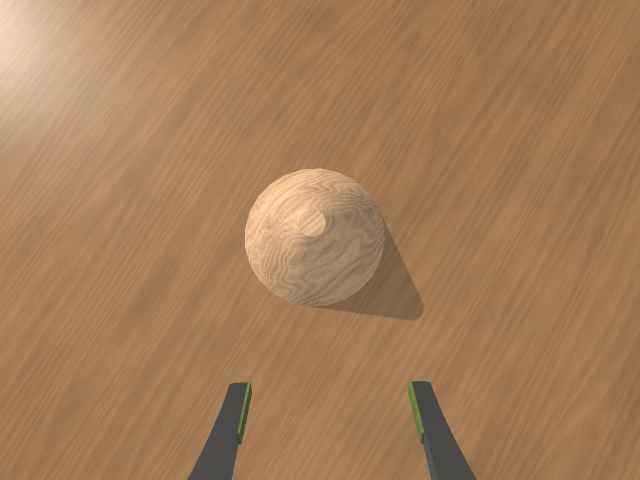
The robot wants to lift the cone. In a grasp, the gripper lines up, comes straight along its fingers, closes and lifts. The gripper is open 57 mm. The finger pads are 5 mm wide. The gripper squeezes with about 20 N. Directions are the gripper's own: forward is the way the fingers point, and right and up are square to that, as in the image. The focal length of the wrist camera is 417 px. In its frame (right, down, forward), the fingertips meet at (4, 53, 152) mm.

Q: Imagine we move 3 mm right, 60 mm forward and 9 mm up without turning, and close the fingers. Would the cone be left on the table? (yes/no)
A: yes
